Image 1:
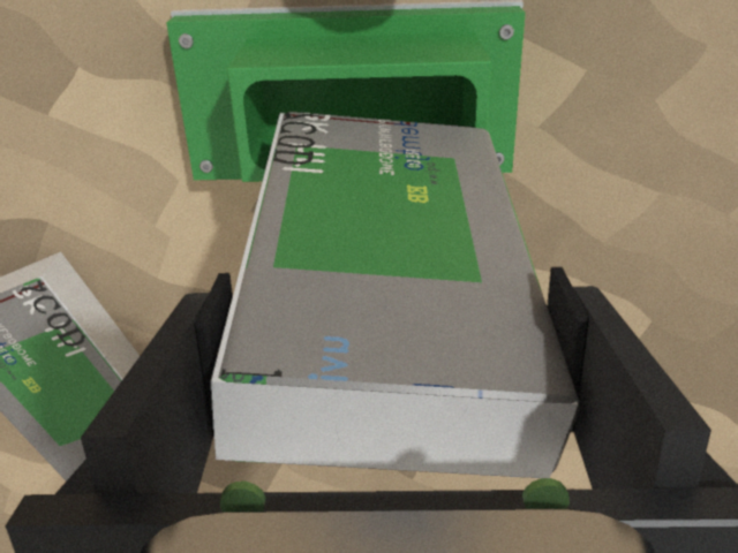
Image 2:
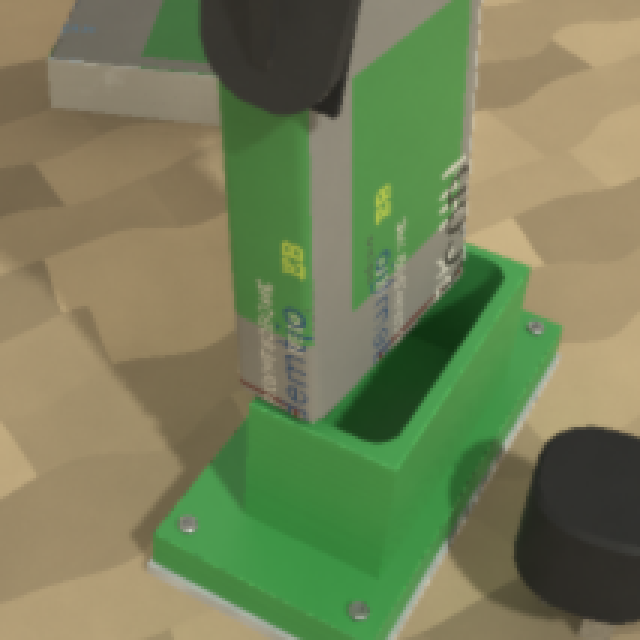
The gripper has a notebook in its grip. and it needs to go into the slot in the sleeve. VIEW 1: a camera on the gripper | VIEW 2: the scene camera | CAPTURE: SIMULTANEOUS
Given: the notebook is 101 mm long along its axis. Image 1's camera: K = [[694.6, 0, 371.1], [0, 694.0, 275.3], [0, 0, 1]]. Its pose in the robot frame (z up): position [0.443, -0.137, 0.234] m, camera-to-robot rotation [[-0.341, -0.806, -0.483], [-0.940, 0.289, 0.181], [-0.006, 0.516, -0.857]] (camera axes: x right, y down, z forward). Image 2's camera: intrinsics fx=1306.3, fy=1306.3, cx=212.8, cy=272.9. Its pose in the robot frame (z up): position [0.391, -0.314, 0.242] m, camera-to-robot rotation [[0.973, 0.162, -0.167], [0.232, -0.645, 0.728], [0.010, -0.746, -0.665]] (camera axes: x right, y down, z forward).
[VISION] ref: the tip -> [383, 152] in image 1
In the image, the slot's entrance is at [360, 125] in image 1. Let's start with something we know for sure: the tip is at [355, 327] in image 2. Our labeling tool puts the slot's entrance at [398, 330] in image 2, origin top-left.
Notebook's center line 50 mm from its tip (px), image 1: [387, 254]
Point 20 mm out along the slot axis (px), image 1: [359, 151]
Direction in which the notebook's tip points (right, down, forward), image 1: [0.00, -0.59, 0.81]
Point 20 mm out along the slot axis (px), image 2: [409, 259]
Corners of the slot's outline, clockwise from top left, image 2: [407, 229], [512, 268], [388, 451], [271, 399]
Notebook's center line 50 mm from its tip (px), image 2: [355, 127]
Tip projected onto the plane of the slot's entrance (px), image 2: [354, 334]
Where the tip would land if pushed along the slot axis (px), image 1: [383, 150]
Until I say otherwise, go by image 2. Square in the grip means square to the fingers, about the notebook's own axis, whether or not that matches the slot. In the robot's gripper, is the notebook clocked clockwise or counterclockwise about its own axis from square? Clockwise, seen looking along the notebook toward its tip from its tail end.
Clockwise
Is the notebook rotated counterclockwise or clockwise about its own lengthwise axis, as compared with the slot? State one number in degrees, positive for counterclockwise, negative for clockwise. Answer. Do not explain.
-7
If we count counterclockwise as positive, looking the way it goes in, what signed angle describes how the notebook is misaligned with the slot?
-7°
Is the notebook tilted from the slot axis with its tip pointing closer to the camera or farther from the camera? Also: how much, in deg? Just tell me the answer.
Closer, 1°
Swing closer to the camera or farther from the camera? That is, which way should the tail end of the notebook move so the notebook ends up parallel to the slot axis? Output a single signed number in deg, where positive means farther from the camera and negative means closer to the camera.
-1
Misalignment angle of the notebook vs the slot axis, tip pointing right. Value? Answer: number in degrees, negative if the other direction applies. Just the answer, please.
5
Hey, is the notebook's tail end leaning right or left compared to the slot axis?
Left
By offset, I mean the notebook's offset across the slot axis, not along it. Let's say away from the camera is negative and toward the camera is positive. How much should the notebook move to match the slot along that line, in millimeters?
-2.9 mm
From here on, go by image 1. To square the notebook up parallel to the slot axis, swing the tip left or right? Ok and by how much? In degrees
Right, 1°
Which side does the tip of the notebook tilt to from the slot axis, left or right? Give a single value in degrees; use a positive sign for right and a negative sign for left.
-1
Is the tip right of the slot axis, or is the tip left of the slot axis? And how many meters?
Right, 0.0063 m
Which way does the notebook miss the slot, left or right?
right
